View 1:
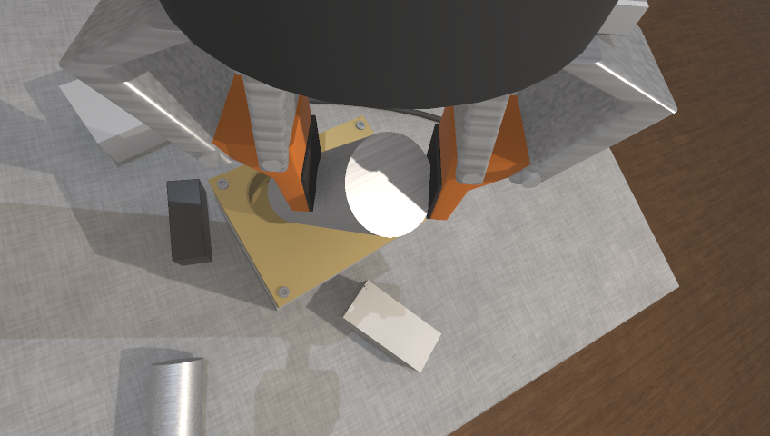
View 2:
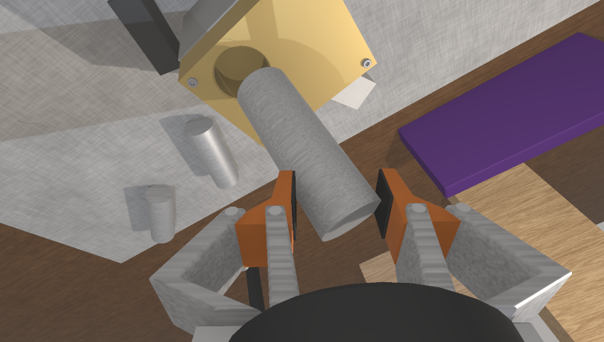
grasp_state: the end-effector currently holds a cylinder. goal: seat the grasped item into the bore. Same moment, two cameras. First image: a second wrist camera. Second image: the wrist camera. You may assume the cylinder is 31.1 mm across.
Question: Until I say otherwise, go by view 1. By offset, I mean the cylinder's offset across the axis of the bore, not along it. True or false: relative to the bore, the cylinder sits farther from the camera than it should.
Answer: False
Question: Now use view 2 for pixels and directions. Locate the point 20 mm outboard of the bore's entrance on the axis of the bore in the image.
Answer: x=246, y=92
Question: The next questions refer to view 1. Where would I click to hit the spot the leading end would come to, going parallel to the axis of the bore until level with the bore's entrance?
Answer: x=296, y=201
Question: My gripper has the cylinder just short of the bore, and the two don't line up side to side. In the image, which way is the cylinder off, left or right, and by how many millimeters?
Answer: Right, 9.3 mm
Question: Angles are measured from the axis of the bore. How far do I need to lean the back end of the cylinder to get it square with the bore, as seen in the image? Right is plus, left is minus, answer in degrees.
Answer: -16°
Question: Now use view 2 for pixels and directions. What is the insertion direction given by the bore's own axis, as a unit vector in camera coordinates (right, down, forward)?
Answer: [-0.24, -0.70, 0.68]
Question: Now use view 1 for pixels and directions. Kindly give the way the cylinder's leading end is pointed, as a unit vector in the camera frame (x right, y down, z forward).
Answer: [-0.52, -0.03, 0.86]
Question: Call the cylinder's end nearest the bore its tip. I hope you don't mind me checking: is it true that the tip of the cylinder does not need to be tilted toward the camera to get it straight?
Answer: No
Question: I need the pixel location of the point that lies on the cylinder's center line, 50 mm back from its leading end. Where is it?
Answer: x=339, y=189
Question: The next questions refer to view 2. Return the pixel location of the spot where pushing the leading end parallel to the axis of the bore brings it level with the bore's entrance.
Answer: x=259, y=78
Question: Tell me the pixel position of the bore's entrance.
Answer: x=243, y=75
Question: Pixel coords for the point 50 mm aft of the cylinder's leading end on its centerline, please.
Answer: x=307, y=156
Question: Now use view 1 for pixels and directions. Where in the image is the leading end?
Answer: x=298, y=192
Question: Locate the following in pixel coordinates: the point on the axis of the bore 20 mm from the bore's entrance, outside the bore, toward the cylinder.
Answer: x=281, y=180
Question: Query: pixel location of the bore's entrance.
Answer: x=280, y=193
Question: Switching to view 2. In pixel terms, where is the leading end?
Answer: x=262, y=90
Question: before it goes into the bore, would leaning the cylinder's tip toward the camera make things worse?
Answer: yes
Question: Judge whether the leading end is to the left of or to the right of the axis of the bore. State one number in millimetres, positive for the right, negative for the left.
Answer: 8.9
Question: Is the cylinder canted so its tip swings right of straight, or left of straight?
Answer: Left
